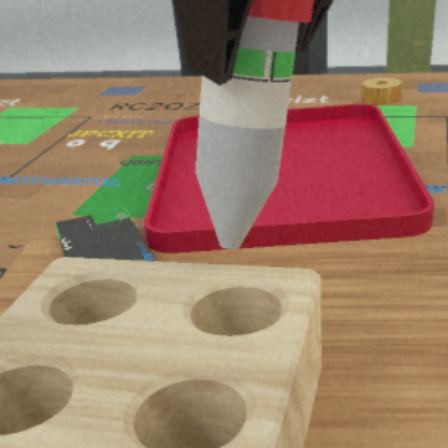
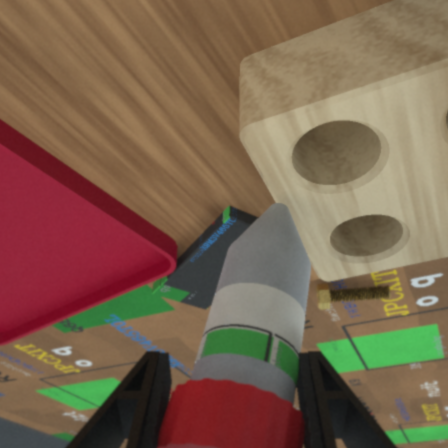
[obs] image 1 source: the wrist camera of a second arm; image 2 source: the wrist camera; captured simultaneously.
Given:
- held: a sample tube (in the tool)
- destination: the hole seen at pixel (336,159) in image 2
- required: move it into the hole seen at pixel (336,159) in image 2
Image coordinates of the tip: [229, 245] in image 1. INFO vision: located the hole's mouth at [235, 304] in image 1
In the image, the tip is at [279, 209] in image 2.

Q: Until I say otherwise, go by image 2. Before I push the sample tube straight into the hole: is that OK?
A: No. Swing the sample tube's tail end 10 degrees right and 7 degrees away from the camera, pivoting on its tip. Shift the sample tube 0.0191 m right and 0.0107 m toward the camera. Then guide it straight in.
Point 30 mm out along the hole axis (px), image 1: [225, 207]
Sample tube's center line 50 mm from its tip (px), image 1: [247, 70]
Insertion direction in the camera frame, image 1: [0.07, 0.80, 0.60]
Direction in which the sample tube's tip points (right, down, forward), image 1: [-0.12, 0.86, 0.50]
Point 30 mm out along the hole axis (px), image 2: [351, 240]
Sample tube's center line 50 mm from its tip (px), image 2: [249, 355]
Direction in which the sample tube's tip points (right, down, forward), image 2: [0.20, -0.71, 0.68]
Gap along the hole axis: 0.0078 m
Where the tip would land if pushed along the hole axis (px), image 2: [278, 191]
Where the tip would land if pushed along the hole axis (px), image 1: [232, 267]
